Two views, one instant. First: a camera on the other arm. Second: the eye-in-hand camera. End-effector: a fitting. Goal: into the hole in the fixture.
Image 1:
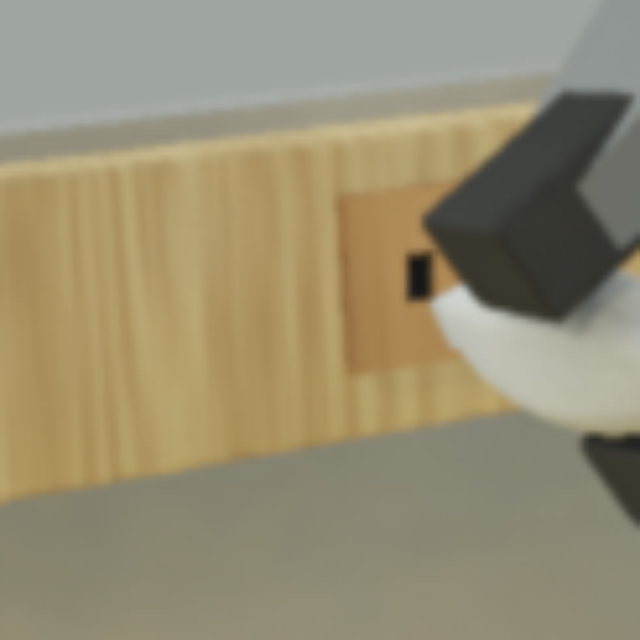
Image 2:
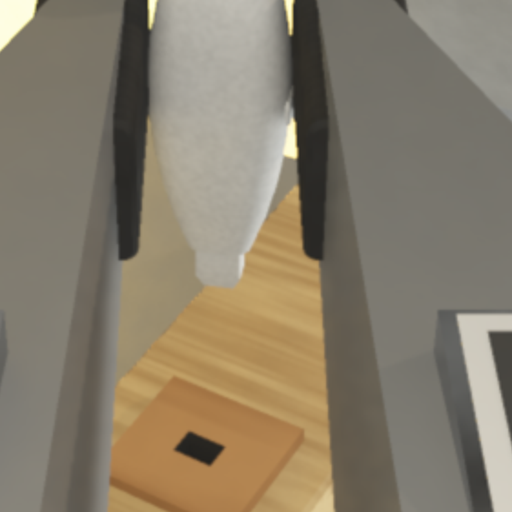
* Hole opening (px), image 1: (420, 276)
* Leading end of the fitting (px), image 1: (447, 316)
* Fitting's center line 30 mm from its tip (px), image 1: (604, 349)
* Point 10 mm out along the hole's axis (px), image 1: (471, 290)
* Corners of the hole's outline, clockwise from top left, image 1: (404, 253), (433, 249), (435, 299), (407, 303)
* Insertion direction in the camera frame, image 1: [-0.51, -0.06, 0.86]
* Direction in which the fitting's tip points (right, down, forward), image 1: [-0.44, -0.01, 0.90]
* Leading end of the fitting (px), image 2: (220, 281)
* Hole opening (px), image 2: (199, 448)
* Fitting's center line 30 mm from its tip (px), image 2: (220, 46)
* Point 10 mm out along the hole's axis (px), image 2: (190, 384)
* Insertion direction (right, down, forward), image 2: [0.09, 0.83, 0.56]
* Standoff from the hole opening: 18.8 mm
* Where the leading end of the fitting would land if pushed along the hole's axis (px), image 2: (234, 403)
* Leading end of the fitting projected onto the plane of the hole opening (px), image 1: (352, 288)
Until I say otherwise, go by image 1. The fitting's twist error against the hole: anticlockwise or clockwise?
The twist error is anticlockwise.
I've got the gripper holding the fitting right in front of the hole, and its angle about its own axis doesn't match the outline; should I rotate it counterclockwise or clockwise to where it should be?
Rotate it 22° clockwise.
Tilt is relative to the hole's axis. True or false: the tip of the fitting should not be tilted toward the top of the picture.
False
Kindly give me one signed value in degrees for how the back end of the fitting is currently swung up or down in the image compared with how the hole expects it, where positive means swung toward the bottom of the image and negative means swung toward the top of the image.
-2°
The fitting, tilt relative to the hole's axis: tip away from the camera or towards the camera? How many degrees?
Away, 5°
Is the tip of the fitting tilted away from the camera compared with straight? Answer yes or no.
yes
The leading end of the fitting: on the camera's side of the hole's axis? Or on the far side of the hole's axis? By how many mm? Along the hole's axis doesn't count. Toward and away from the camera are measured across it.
Camera's side, 7.1 mm
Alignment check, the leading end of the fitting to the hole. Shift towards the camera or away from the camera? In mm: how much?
Away, 7.1 mm
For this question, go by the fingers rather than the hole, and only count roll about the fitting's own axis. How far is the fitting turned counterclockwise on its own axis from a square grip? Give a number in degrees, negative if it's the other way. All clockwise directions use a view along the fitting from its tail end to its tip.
-11
